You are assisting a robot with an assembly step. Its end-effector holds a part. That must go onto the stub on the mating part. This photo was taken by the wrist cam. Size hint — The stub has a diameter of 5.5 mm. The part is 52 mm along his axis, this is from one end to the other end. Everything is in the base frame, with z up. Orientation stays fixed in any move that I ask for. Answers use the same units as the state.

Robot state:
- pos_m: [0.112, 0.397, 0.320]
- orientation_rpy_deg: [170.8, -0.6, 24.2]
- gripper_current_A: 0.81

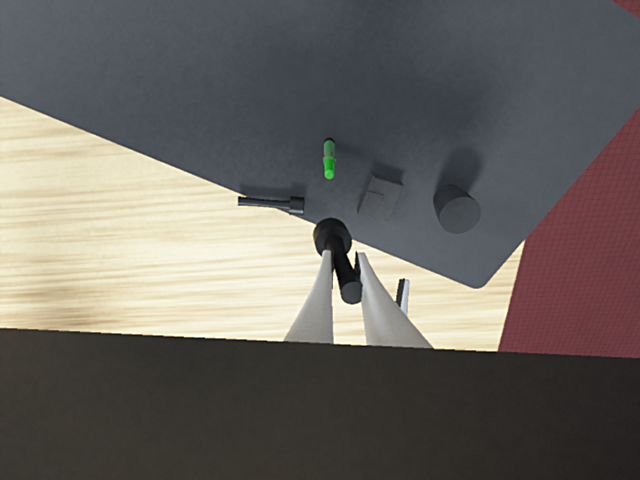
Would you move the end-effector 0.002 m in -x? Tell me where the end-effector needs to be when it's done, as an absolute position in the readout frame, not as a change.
[0.110, 0.397, 0.320]
